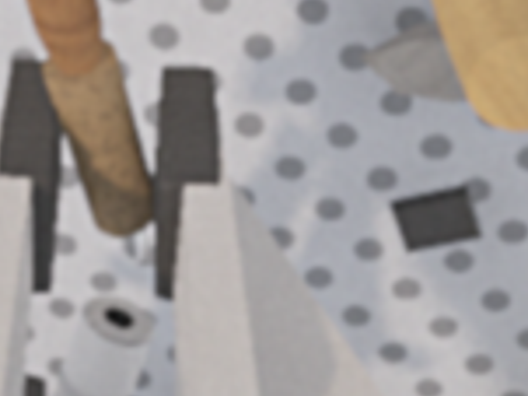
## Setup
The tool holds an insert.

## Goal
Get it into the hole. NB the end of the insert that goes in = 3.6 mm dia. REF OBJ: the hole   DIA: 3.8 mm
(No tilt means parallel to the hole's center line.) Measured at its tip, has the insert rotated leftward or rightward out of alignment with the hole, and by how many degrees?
Rightward, 24.3°

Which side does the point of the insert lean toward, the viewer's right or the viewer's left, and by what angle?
The viewer's right, 24.3°

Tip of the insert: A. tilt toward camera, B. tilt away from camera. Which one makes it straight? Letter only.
A

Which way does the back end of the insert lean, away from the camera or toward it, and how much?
Toward the camera, 23.2 degrees.

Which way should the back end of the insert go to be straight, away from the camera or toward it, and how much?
Away from the camera, 23.2 degrees.

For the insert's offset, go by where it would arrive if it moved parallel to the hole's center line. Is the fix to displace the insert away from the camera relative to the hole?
No

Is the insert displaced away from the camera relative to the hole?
Yes

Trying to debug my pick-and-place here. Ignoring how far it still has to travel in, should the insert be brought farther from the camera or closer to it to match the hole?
Closer
